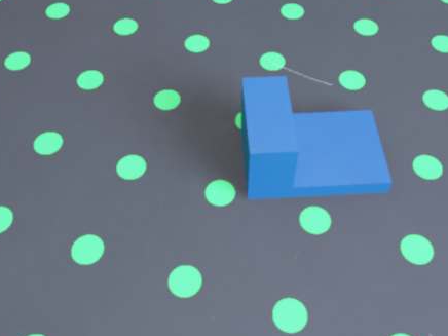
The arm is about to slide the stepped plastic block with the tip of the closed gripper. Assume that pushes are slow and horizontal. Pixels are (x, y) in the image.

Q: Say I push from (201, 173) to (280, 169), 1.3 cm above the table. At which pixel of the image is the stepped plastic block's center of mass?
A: (289, 142)

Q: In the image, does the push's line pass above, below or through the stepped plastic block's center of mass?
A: Below it

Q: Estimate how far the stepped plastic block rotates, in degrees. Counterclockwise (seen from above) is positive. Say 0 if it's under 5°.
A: 32
